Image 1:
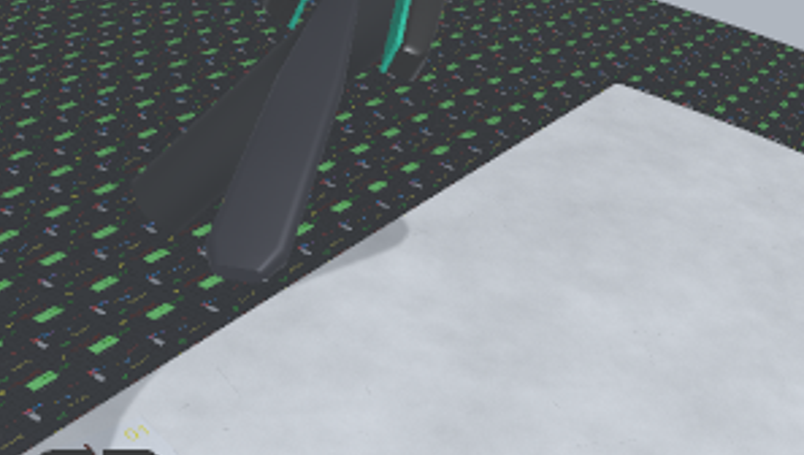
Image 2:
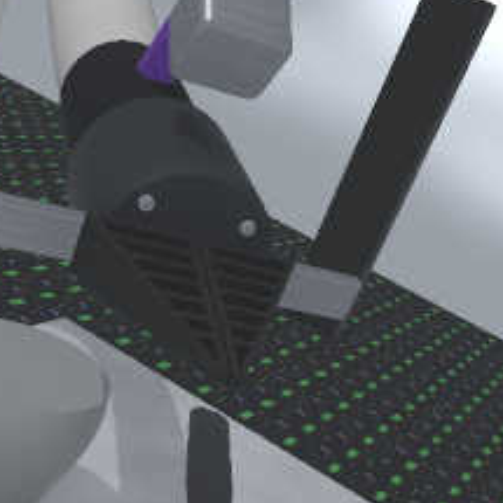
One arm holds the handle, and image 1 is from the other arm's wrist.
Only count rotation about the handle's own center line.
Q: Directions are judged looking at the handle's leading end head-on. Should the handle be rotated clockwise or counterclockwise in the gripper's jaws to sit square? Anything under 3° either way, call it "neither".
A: clockwise

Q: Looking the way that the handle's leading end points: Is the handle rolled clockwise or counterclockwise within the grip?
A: clockwise

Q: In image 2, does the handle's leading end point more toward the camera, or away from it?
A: away
